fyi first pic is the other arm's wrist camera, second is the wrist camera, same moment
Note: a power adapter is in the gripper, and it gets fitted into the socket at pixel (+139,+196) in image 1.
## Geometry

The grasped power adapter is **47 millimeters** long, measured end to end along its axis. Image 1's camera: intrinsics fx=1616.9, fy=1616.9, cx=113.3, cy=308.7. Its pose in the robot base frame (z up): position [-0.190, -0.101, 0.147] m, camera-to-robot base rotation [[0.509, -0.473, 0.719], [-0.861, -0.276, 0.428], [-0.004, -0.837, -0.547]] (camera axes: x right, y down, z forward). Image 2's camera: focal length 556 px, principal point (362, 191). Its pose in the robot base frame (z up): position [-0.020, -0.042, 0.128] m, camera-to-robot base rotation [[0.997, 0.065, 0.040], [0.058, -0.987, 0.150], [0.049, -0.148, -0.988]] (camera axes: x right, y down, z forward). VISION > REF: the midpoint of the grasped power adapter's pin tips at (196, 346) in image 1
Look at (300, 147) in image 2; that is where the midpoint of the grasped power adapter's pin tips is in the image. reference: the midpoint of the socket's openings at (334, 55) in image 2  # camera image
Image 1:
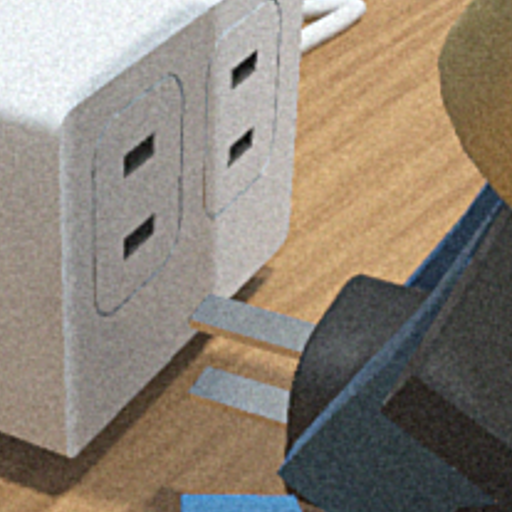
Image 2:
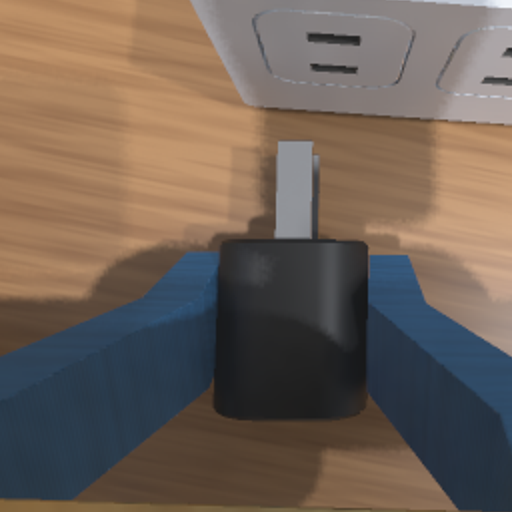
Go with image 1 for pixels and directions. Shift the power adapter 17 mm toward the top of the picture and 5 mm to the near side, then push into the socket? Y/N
No. Swing the power adapter's rear end 3° to the near side, pivoting on its leading end. Twist it 4° clockwise, as seen from its rear end. Then make that move, and push it straight in.

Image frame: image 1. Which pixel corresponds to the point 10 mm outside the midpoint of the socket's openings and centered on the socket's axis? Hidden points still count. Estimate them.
(204, 214)

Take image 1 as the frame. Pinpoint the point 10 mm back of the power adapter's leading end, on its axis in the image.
(264, 367)

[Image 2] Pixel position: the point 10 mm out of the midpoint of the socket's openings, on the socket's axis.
(330, 112)

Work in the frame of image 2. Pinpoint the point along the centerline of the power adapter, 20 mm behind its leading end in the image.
(298, 251)

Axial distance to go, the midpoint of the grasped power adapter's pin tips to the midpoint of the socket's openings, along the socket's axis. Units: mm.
12 mm

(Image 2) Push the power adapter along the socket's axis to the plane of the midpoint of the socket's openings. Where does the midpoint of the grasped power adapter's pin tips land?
(305, 86)

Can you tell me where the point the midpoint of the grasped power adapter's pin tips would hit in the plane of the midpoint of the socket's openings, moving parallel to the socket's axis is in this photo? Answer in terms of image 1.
(118, 321)

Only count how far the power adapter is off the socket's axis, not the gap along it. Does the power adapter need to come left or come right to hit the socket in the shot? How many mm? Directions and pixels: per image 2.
Right, 5 mm

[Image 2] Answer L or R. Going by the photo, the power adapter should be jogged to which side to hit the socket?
R
